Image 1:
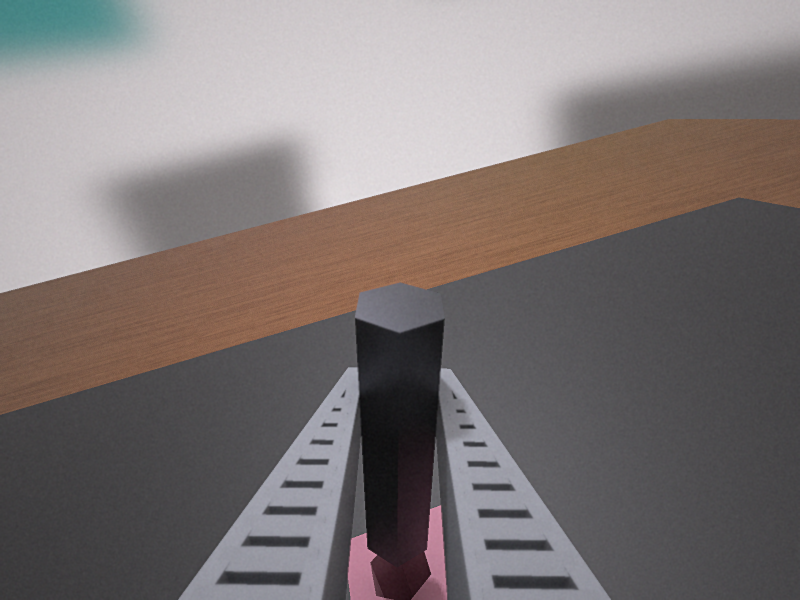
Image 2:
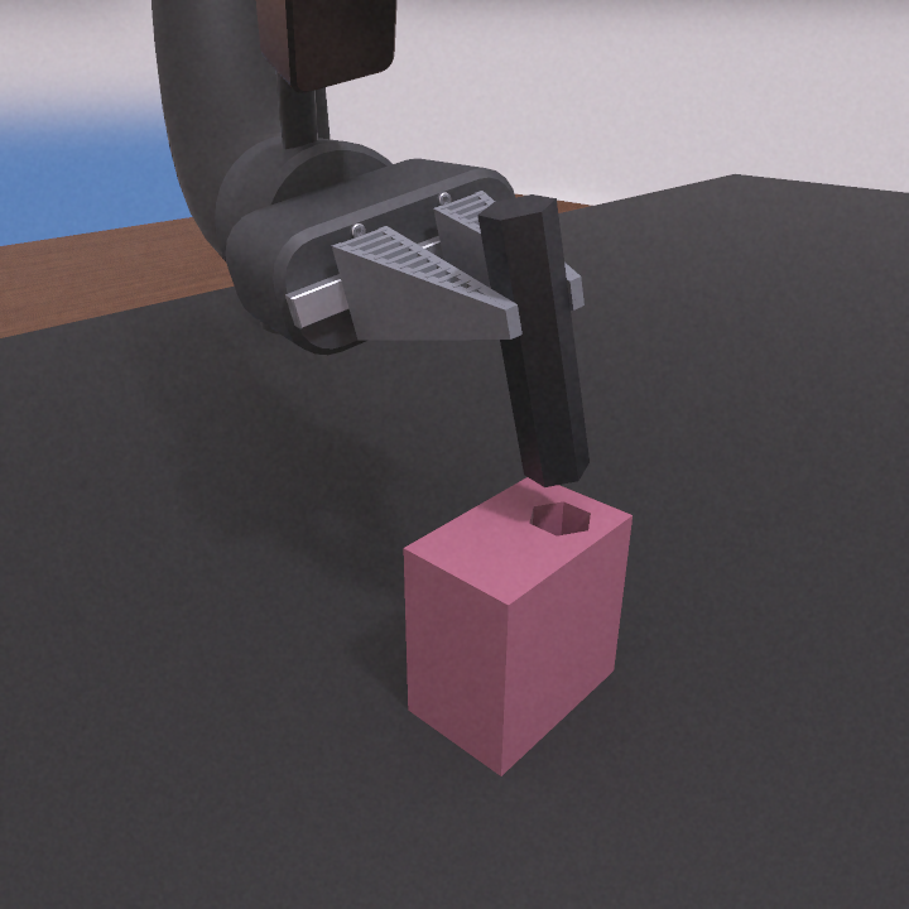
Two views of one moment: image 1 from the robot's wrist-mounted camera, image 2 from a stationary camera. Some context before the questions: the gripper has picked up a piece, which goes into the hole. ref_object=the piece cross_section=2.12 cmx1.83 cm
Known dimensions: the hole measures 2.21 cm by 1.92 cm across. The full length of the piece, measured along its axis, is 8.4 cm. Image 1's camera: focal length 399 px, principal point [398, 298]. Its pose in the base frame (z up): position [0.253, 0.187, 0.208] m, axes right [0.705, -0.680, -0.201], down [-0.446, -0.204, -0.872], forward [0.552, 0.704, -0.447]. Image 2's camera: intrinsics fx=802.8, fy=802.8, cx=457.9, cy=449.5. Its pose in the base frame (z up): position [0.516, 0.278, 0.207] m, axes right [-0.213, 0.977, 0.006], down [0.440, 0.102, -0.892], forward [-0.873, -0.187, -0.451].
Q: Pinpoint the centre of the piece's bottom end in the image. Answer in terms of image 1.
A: [397, 531]
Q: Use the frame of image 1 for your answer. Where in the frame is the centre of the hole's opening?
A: [399, 568]
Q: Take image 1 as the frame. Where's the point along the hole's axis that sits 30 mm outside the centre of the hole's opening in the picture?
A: [380, 512]
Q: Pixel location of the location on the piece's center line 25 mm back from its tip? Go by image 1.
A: [397, 481]
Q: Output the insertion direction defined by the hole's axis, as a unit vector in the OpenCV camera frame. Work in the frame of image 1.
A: [0.20, 0.87, 0.45]
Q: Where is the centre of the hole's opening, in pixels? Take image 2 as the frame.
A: [560, 518]
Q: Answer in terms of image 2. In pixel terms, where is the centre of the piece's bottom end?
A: [556, 468]
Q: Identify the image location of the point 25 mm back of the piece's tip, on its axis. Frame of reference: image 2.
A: [546, 400]
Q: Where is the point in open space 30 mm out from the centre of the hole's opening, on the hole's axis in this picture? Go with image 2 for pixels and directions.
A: [566, 436]
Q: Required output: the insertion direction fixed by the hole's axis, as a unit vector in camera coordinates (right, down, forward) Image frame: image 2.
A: [-0.01, 0.89, 0.45]
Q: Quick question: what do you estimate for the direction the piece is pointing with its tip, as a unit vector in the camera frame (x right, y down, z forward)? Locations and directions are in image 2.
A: [0.19, 0.84, 0.51]
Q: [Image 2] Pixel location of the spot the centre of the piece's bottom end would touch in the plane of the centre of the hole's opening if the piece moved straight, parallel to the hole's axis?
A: [553, 521]
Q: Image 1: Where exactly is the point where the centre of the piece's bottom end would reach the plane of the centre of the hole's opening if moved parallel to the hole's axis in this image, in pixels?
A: [408, 566]
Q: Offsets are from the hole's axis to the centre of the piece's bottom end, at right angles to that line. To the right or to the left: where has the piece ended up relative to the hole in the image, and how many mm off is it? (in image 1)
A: To the right, 3.0 mm
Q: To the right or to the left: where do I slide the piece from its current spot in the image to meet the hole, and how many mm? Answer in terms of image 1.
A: To the left, 3.0 mm
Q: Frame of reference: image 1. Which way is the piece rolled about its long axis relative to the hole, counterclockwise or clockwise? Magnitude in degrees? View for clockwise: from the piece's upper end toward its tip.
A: 15° clockwise
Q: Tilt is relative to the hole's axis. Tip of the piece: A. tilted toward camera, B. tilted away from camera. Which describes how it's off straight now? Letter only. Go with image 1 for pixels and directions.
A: B
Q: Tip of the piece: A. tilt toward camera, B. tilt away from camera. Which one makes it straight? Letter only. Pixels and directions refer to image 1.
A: A
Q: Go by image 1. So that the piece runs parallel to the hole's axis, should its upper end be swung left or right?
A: Left
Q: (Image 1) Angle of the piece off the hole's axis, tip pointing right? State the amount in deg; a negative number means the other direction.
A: -11
